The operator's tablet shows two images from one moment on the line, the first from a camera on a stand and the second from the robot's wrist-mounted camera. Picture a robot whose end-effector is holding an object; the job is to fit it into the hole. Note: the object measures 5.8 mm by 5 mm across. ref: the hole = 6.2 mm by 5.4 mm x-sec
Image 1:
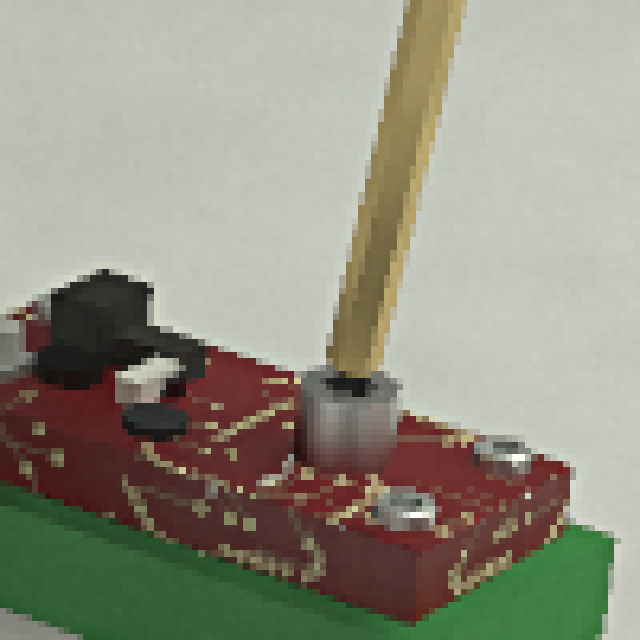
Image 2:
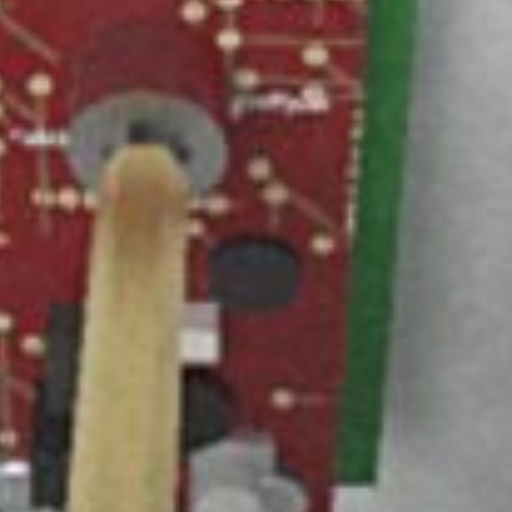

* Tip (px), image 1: [352, 366]
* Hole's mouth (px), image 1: [350, 385]
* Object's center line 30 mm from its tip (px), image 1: [413, 102]
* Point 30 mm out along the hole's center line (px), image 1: [382, 110]
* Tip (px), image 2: [144, 175]
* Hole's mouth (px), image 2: [146, 152]
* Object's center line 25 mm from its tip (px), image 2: [125, 440]
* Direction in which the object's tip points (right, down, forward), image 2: [0.08, -0.47, 0.88]
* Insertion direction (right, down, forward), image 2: [0.08, -0.57, 0.82]
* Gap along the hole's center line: 2.0 mm
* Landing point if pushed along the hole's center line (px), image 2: [145, 154]
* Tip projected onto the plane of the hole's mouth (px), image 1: [350, 384]

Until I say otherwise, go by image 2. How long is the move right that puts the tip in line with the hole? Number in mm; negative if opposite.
0.0

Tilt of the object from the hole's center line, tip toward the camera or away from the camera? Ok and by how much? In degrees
Away, 7 deg

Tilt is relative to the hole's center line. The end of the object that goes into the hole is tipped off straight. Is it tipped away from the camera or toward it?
away

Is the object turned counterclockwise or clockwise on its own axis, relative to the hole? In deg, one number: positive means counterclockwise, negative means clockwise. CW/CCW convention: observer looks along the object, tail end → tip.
0

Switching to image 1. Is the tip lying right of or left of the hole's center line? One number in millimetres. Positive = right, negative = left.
-0.1
